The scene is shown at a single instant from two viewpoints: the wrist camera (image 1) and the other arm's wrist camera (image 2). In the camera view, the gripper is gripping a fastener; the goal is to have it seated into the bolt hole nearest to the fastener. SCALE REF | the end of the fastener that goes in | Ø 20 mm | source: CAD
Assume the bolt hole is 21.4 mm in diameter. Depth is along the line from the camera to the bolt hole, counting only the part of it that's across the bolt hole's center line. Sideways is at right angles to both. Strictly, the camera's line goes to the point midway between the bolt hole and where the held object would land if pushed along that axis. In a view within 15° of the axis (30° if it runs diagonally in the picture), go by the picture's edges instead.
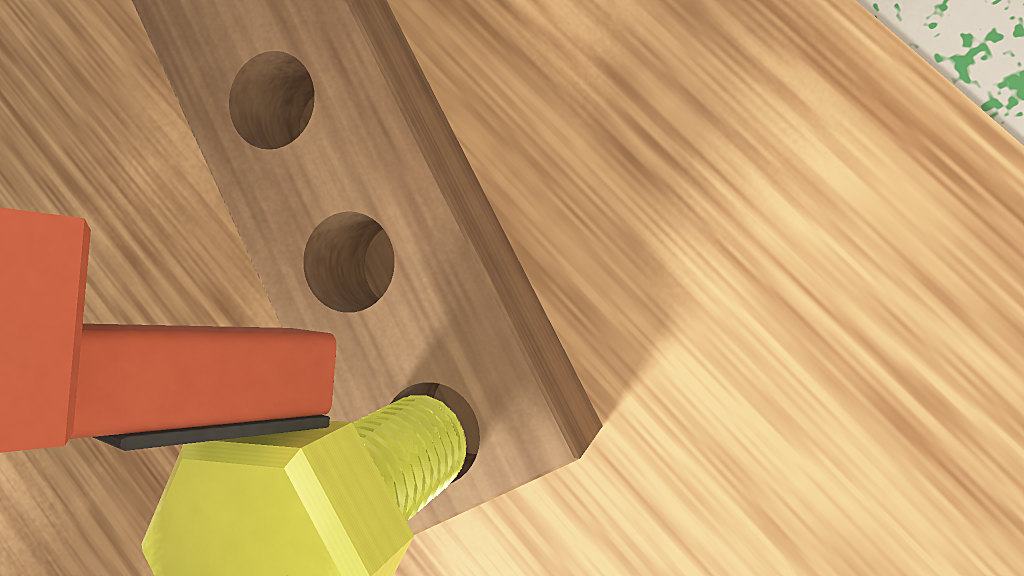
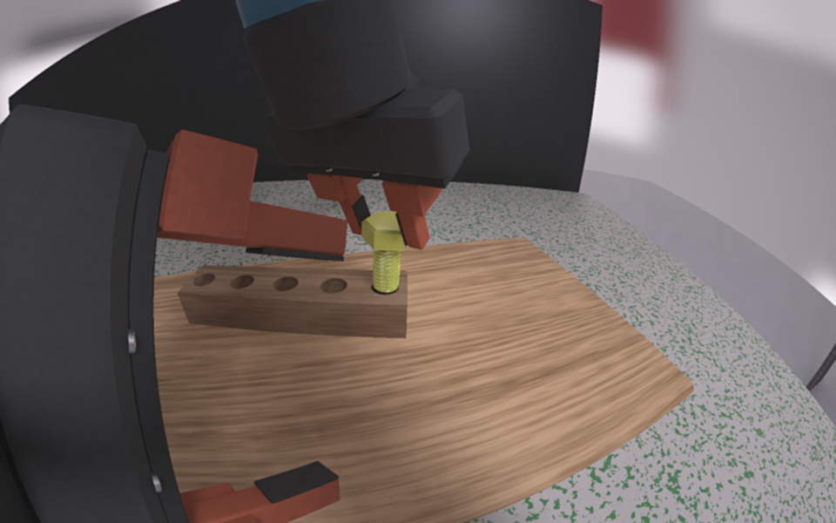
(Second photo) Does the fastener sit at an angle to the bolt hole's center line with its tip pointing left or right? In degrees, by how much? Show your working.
Tip at (385, 284)
50 mm back along its center line: (388, 226)
If it were straight, that would be at (385, 223)
The difference has a component of 2.9 px right
At about 1.47 px/mm, that's 2.9 / 1.47 = 2.0 mm
Its back end leans asin(2.0 / 50) = 2° that way, so its tip points left
So: left, 2°
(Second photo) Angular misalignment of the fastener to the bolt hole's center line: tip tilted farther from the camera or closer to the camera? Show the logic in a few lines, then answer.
If it were straight, the fastener would be seen about 57° from end-on
It's seen about 52° from end-on
Its back end leans 57 - 52 = 5° closer to the camera, so its tip points farther from the camera
So: farther
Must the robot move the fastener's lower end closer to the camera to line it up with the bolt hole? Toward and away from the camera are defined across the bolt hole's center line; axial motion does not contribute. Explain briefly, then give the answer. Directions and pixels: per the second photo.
The second photo: tip at (385, 284), bolt hole at (385, 286)
The first photo: tip at (423, 441), bolt hole at (430, 434)
Let g be the gap along the axis, d the offset away from the second photo's camera, and s the offset to the right in the second photo
s ≈ 0.6 mm
In the second photo it looks 1.6 mm out along the axis: 0.84 g + 0.55 d = 1.6
In the first photo it looks 1.9 mm out along the axis: 0.42 g - 0.91 d - 0.02 s = 1.9
Solving: g = 2.5 mm, d = -0.9 mm
So: no
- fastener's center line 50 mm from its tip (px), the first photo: (260, 551)
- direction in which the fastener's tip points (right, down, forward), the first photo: [0.32, -0.09, 0.94]
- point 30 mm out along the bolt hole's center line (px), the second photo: (384, 251)
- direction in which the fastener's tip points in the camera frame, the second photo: [-0.10, 0.82, 0.56]
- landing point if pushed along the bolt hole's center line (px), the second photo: (385, 287)
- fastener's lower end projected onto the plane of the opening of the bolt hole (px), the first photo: (427, 438)
